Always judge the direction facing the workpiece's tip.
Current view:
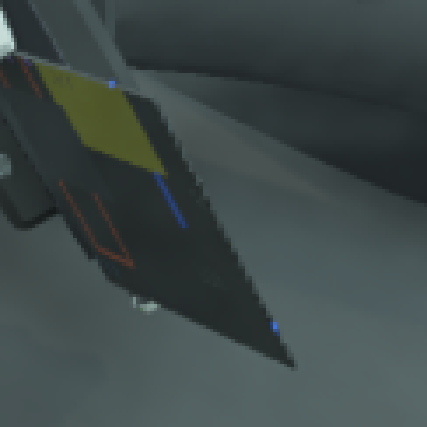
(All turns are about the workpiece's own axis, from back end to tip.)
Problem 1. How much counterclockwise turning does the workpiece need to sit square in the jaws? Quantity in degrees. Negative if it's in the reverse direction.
+2
